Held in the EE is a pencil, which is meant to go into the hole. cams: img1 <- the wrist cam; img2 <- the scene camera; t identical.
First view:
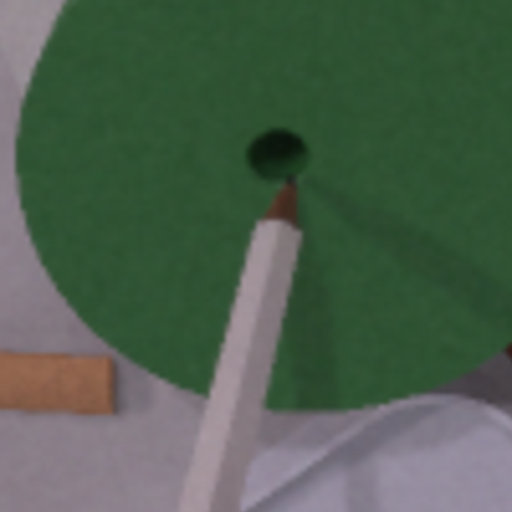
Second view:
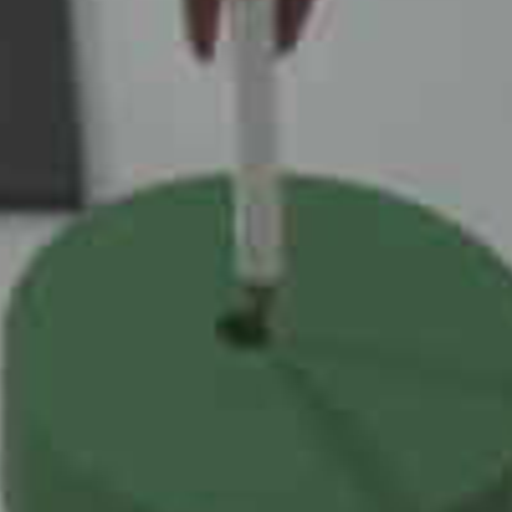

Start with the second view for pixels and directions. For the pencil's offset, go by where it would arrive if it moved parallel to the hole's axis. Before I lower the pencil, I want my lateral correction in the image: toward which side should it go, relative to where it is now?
The left.
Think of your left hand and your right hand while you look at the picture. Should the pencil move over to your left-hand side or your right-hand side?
It should move over to the left-hand side.
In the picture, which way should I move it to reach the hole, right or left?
left
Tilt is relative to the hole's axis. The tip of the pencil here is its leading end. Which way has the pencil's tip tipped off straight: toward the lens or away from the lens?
Away from the lens, by 11°.
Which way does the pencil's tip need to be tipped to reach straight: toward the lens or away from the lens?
Toward the lens, by 11°.
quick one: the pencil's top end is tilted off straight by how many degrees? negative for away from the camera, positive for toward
+11°
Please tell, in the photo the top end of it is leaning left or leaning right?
left
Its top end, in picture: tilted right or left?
left
